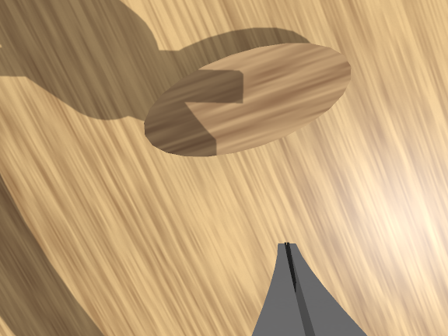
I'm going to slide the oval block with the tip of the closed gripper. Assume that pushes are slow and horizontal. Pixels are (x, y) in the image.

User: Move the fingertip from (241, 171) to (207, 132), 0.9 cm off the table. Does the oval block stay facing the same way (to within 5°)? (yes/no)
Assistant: no
